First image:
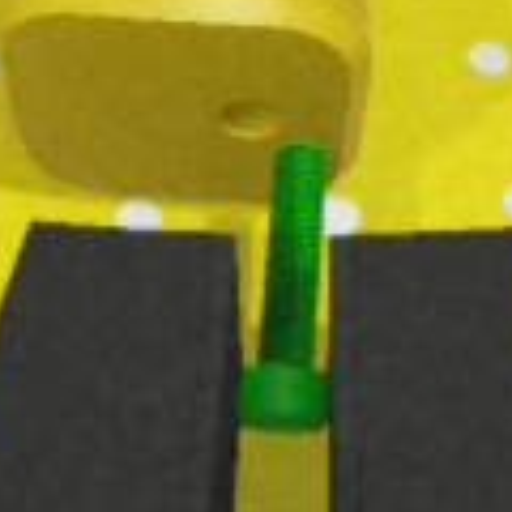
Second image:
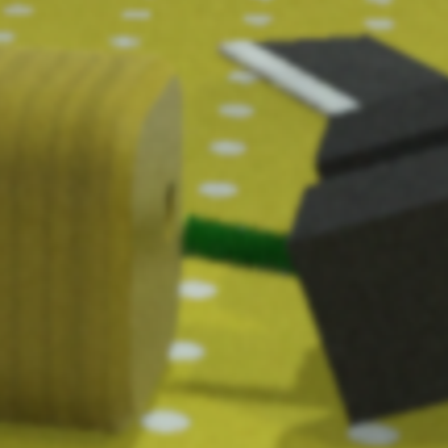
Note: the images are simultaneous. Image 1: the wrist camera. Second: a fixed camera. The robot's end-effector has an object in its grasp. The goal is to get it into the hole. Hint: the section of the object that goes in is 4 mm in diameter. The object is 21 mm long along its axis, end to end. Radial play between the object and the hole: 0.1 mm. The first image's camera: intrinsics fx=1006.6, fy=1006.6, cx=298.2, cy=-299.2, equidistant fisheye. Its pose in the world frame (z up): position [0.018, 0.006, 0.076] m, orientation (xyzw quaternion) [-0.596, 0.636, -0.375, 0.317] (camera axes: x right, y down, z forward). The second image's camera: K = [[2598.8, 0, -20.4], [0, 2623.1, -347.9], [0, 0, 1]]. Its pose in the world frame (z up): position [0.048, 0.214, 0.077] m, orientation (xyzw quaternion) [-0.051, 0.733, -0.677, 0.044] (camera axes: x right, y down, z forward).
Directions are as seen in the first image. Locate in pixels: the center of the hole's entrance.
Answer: (250, 120)
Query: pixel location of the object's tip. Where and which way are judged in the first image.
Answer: (301, 153)
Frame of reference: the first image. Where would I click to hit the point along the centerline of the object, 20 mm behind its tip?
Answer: (282, 408)
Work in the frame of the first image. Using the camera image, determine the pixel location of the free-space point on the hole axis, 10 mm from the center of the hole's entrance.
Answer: (244, 238)
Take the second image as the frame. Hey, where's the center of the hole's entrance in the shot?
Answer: (169, 210)
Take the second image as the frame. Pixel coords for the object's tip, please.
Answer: (184, 235)
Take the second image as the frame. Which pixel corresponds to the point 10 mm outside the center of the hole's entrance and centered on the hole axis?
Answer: (290, 219)
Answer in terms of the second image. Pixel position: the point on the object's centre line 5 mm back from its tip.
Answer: (243, 246)
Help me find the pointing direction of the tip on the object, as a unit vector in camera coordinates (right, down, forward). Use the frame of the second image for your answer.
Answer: [-0.96, -0.13, 0.27]
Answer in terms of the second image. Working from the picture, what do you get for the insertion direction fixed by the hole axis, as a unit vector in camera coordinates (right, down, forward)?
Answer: [-0.97, -0.02, 0.23]
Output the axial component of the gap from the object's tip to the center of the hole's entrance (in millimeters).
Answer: 0.7 mm
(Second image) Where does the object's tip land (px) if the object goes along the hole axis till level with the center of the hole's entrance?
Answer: (176, 234)
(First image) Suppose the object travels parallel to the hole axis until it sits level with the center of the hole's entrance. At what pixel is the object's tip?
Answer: (301, 145)
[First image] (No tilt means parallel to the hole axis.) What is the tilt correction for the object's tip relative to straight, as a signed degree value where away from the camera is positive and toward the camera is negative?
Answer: +6°
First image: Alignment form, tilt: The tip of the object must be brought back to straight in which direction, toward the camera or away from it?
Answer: The tip must be brought back 6° away from the camera.
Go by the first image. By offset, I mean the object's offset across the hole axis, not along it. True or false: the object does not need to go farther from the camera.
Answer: True
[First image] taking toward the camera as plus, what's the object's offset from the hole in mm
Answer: -3.2 mm
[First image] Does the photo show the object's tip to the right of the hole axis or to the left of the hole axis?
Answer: Right
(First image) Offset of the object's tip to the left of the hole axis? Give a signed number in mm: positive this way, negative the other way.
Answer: -3.8
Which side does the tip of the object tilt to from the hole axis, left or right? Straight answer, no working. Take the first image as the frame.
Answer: Right
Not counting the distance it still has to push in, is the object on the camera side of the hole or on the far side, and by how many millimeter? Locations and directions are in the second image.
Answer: On the far side, 4.6 mm.
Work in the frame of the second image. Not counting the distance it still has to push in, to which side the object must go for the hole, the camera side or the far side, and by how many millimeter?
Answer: To the camera side, 4.6 mm.
